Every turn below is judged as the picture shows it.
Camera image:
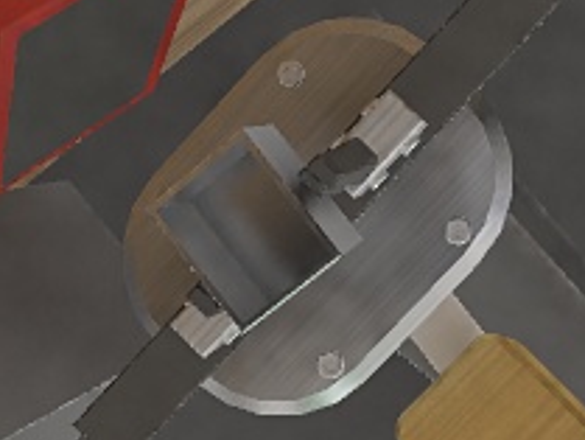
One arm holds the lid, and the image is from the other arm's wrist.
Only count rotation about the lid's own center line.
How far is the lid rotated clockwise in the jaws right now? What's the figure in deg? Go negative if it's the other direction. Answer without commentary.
8.5
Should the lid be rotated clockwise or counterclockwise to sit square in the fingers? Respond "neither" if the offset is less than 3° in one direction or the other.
Counterclockwise
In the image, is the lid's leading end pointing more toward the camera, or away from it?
Toward
